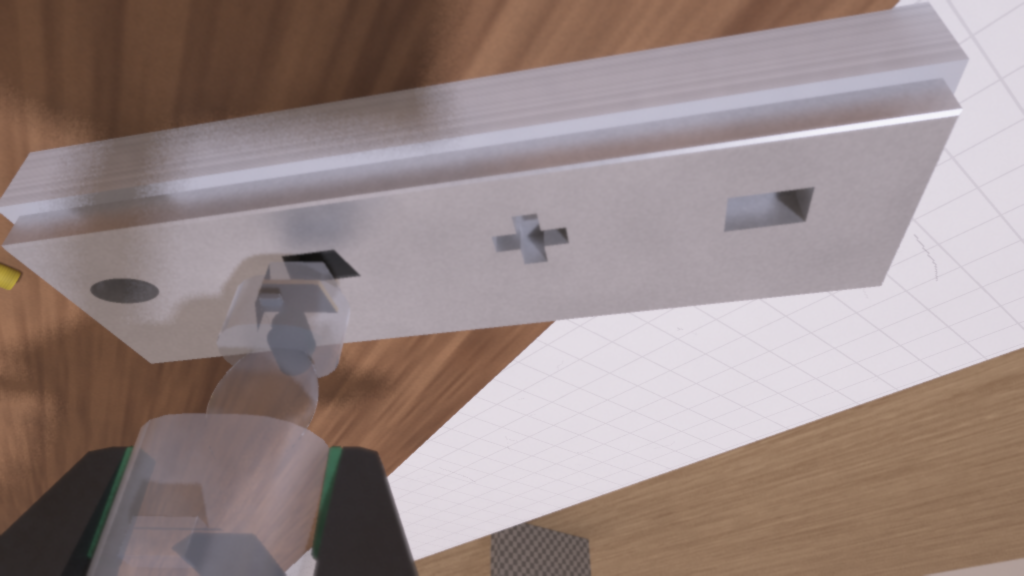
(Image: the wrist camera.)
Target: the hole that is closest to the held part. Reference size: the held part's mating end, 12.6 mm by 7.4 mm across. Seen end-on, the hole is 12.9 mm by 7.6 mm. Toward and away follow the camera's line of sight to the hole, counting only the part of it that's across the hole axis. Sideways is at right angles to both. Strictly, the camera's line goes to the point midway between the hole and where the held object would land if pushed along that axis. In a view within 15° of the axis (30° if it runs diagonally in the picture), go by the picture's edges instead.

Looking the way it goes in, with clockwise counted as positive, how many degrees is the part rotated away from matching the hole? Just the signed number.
+11
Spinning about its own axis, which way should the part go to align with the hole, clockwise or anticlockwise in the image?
It should go anticlockwise.
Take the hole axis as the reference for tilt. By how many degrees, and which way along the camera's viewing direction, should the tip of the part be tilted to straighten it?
4° toward the camera
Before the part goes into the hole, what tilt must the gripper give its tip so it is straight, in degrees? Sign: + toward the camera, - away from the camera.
+4°
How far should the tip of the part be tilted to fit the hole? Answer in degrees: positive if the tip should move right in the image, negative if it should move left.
-3°
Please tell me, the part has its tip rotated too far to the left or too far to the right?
Too far to the right.
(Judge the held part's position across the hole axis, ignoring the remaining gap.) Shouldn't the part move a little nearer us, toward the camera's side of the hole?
No
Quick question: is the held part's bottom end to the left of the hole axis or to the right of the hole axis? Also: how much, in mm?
2 mm left
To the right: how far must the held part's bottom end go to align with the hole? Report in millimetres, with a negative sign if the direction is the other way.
2
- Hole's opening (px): [317, 266]
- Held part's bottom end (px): [302, 276]
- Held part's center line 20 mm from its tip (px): [272, 372]
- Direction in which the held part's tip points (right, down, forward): [0.02, -0.75, 0.66]
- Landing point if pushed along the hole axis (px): [307, 255]
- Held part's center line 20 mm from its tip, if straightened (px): [278, 378]
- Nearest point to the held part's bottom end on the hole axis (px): [312, 287]
